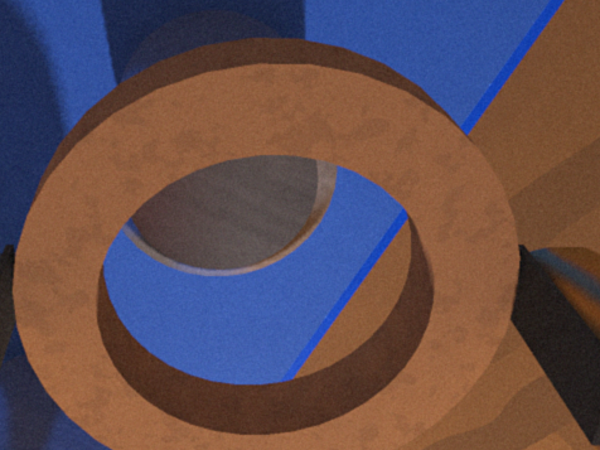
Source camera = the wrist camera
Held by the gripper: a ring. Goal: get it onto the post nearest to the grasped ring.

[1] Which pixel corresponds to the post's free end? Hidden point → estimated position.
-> [220, 186]
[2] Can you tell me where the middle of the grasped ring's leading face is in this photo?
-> [256, 266]
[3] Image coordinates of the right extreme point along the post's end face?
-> [317, 173]
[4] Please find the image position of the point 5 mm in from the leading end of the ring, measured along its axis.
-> [262, 299]
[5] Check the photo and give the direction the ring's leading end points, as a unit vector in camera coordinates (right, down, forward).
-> [-0.01, -0.52, 0.85]
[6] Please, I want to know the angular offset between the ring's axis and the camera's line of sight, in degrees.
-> 31.9
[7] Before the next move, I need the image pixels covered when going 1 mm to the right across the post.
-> 11.4
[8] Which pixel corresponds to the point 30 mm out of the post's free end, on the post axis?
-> [243, 425]
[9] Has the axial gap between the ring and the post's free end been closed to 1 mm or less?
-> no
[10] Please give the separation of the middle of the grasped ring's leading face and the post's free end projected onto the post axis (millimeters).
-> 6
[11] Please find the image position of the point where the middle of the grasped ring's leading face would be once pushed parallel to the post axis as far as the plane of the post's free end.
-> [251, 233]
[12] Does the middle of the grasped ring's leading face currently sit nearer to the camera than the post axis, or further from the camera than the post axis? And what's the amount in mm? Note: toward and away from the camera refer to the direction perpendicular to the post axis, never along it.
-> 5 mm further
